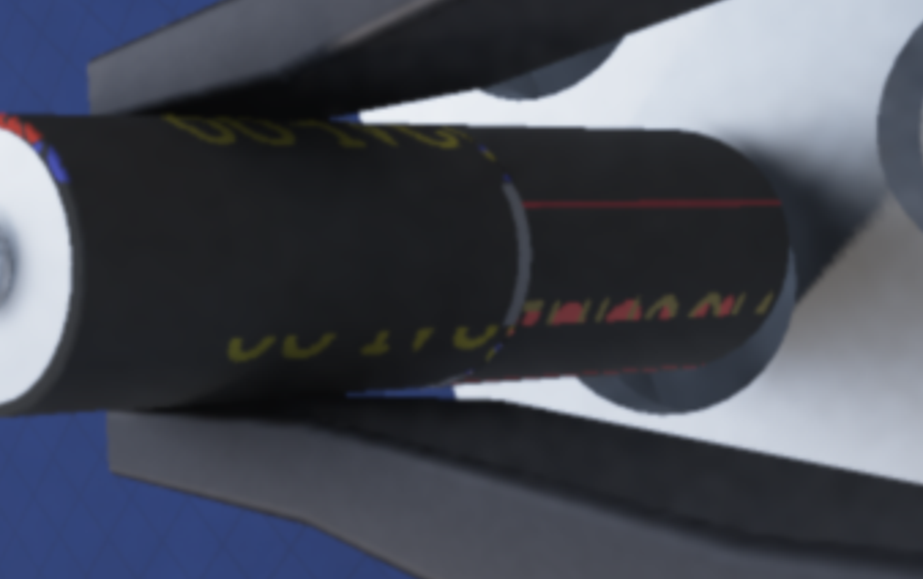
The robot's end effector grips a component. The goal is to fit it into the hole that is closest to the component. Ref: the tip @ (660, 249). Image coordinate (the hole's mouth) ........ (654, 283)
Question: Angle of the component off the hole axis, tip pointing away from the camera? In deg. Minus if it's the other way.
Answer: 2.1

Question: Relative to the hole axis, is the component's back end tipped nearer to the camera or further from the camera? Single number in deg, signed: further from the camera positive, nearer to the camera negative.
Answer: -2.1

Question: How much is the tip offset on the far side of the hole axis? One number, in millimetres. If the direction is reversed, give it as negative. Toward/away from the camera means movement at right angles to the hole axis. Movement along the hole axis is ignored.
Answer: -2.2

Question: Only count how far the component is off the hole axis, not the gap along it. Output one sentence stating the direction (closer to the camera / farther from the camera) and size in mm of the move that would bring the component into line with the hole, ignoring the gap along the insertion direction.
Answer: Move it 2.2 mm farther from the camera.

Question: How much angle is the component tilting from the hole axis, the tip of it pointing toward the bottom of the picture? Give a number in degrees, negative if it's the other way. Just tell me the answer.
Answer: -0.8

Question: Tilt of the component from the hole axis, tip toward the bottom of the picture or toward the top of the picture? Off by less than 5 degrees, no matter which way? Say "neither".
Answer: neither

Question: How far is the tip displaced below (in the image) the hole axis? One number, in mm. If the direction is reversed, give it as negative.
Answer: -3.0

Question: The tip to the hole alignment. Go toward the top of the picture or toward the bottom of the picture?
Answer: down

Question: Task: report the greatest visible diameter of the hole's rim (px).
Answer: 264 px

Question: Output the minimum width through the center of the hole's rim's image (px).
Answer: 258 px

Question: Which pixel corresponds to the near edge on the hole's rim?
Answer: (795, 284)

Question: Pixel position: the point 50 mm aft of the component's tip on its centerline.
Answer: (209, 260)

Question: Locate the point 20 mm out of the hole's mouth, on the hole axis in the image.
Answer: (487, 286)

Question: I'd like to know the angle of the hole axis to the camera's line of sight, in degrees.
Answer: 35.7 degrees

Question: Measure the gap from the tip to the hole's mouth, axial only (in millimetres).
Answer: 2.3 mm

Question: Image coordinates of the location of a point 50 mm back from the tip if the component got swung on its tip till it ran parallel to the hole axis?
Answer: (192, 251)
